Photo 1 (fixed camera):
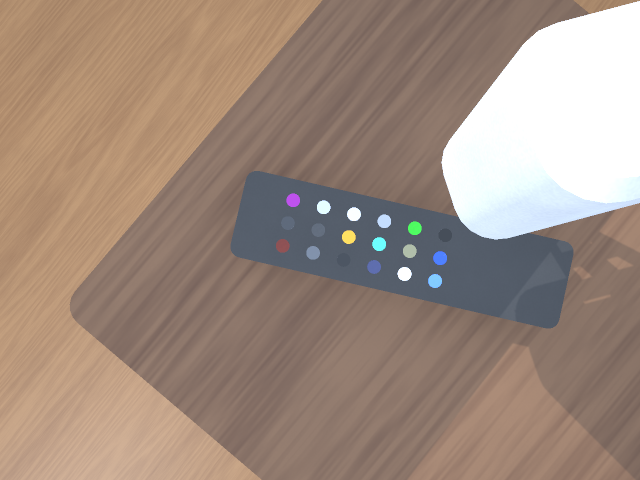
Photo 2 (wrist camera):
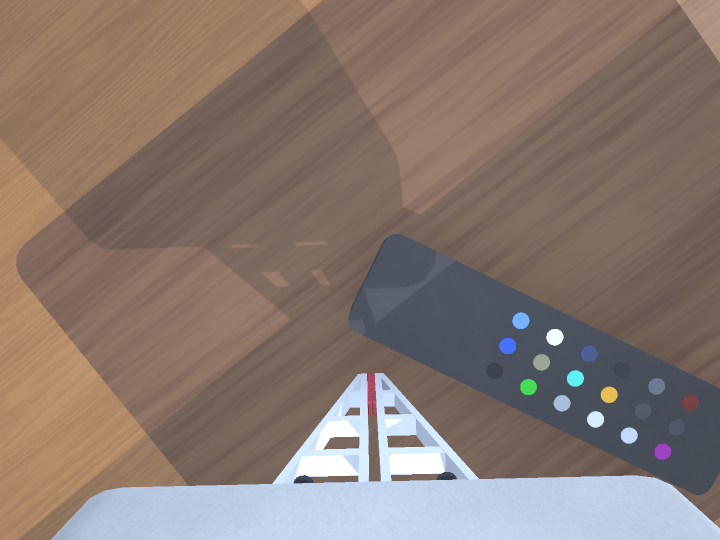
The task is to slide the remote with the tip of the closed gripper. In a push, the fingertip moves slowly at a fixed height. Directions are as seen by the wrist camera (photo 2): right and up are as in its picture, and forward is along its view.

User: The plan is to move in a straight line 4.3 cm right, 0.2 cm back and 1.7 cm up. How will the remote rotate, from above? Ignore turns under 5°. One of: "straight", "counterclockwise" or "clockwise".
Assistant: clockwise
